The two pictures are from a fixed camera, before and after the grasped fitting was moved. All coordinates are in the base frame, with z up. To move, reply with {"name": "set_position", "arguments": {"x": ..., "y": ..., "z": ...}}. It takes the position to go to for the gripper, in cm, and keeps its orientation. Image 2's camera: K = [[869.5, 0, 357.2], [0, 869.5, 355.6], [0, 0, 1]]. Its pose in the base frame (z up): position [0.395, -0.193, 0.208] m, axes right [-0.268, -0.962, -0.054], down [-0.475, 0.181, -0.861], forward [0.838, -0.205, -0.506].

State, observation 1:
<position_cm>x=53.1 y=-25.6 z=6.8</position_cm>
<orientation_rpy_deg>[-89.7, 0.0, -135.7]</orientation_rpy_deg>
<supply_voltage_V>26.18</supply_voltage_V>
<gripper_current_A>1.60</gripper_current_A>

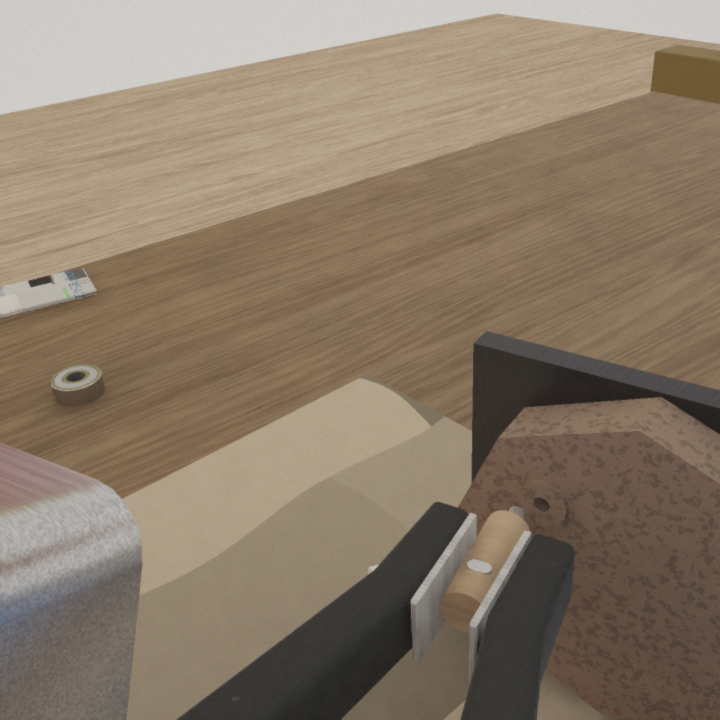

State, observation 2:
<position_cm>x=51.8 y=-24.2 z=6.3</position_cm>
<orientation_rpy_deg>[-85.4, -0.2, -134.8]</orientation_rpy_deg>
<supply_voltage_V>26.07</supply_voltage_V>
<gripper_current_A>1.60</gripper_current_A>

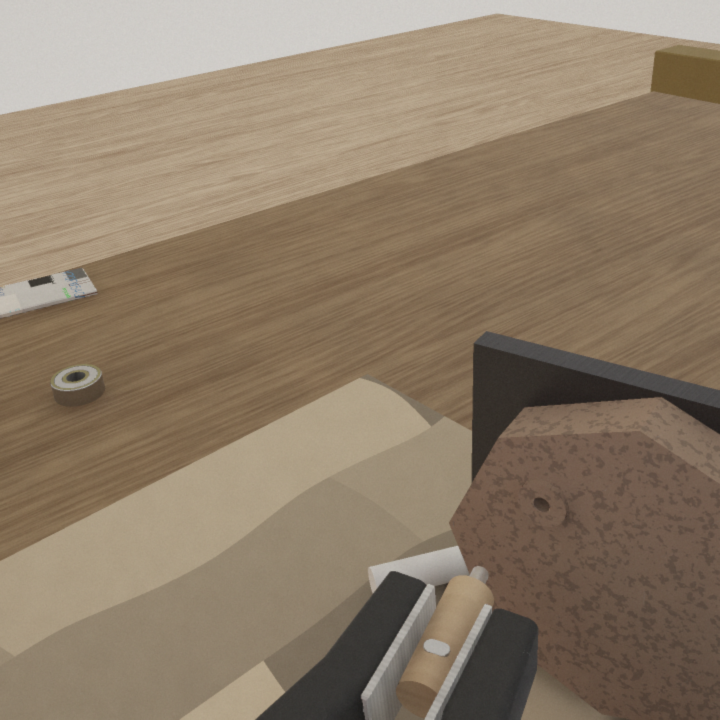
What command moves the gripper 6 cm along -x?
{"name": "set_position", "arguments": {"x": 45.8, "y": -24.2, "z": 6.3}}
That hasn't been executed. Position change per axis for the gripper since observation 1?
x=-1.3 y=1.4 z=-0.5
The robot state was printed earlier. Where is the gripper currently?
x=51.8 y=-24.2 z=6.3
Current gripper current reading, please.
1.60 A
